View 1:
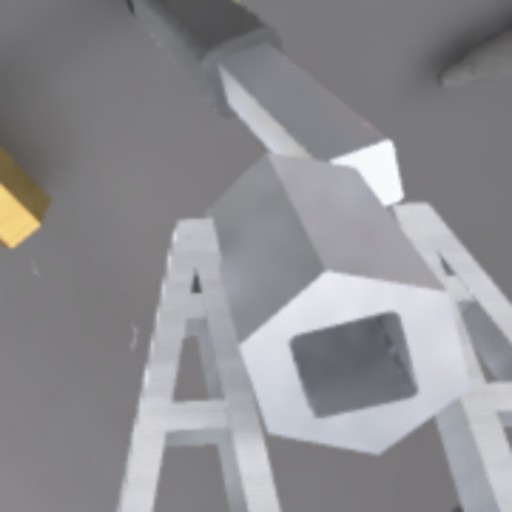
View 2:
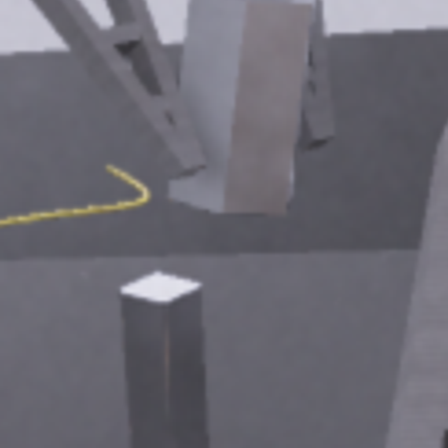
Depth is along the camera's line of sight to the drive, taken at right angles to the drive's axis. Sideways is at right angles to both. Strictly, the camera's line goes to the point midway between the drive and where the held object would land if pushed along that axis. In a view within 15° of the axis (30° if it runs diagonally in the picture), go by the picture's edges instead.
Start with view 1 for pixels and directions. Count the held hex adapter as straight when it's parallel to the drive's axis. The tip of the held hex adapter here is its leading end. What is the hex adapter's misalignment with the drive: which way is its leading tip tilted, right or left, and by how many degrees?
Right, 5 degrees
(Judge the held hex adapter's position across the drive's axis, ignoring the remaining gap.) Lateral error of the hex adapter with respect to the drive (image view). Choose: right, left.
Left
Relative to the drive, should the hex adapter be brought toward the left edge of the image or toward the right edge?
It should be brought toward the right edge.
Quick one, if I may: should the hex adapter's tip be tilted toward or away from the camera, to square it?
Toward
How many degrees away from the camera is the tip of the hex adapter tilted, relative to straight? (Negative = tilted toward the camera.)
8°
